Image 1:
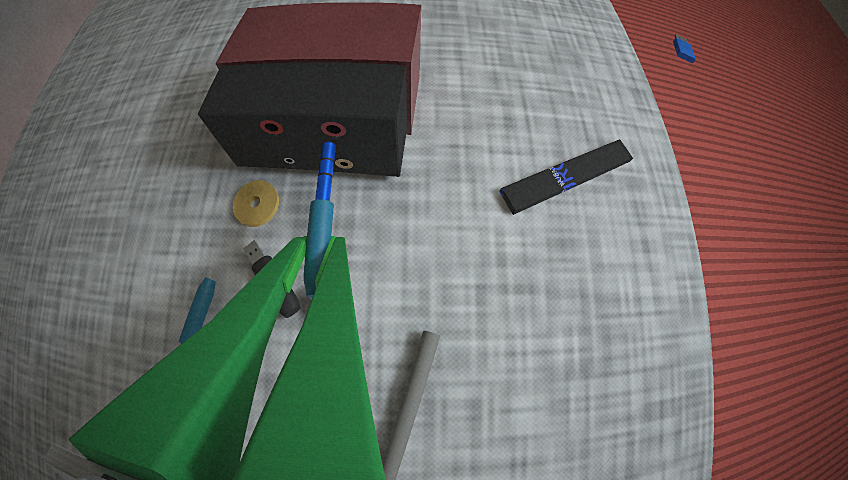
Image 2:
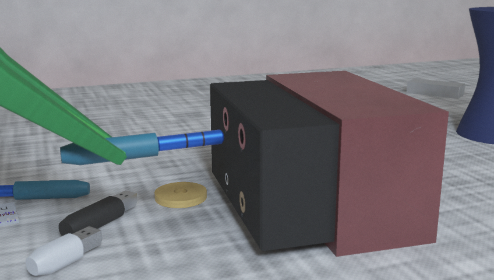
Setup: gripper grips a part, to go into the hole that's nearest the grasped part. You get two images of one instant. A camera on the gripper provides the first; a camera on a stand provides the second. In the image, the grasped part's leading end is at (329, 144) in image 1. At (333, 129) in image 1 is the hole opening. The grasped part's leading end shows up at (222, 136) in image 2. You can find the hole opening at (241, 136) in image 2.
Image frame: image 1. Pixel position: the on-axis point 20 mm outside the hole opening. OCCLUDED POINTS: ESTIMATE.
(324, 166)
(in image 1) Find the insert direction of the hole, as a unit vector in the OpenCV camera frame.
[0.10, -0.94, 0.32]
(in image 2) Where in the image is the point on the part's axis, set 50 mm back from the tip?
(108, 149)
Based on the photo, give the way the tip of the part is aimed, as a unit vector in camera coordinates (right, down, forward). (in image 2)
[0.93, -0.11, 0.34]
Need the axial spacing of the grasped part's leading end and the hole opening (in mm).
9 mm
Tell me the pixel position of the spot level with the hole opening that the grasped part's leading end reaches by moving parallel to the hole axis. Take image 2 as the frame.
(241, 134)
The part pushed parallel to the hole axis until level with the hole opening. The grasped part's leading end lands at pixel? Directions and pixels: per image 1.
(333, 128)
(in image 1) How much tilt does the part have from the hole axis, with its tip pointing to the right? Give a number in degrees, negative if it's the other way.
-5.8
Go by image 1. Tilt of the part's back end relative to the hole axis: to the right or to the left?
right
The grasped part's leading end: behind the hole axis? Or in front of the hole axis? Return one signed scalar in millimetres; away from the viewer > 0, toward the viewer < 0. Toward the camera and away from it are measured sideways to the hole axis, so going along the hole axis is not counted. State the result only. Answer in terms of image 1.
-1
